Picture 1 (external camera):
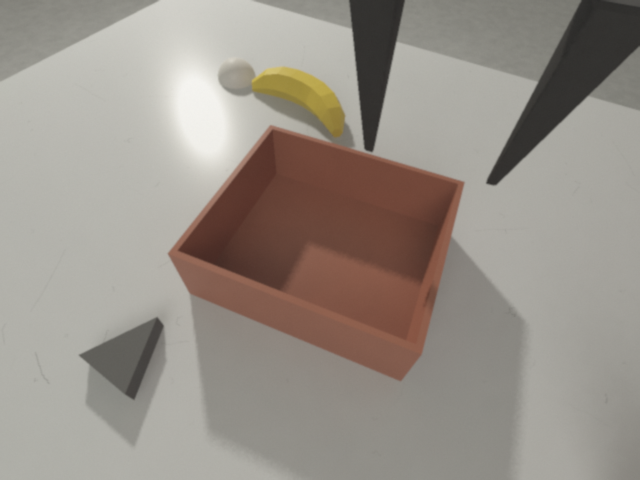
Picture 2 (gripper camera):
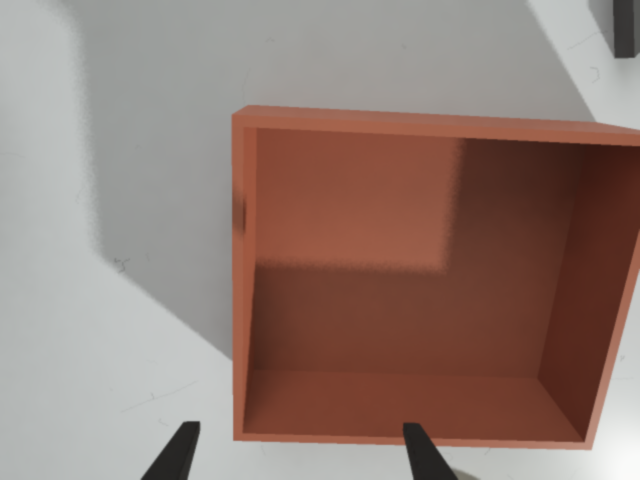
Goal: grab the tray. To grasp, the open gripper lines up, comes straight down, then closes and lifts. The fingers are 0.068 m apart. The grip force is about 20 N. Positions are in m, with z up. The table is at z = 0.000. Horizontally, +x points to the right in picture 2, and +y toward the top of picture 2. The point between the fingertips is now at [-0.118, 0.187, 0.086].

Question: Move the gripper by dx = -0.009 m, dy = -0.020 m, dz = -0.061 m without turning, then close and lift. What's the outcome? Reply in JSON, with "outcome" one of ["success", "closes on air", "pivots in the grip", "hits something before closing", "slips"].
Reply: {"outcome": "success"}
